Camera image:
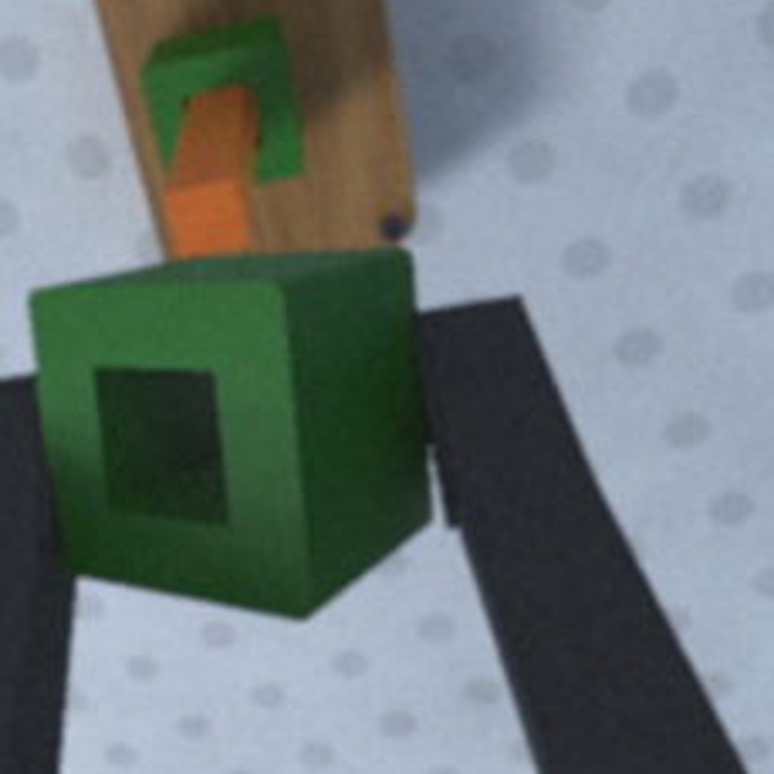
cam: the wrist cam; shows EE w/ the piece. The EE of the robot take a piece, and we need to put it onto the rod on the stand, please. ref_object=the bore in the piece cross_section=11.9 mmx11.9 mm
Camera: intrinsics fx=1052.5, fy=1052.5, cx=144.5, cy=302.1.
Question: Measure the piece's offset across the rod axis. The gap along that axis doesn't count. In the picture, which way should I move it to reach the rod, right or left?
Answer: left
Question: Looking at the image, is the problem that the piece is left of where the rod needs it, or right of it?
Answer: It's right of it.
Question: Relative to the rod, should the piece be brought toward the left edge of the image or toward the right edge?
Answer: It should be brought toward the left edge.
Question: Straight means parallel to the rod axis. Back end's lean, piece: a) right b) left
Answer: b
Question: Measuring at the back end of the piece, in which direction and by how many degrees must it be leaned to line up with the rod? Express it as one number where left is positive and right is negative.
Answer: -32.0°
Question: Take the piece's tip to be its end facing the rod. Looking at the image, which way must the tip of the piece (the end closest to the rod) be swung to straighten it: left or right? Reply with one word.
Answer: left
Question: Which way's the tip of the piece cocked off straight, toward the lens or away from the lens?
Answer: Away
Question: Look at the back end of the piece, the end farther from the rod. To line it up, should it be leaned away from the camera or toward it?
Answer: Away
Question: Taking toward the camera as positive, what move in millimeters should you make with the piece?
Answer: -4.5 mm
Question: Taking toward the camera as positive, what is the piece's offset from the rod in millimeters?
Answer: 4.5 mm
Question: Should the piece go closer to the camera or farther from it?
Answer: Farther
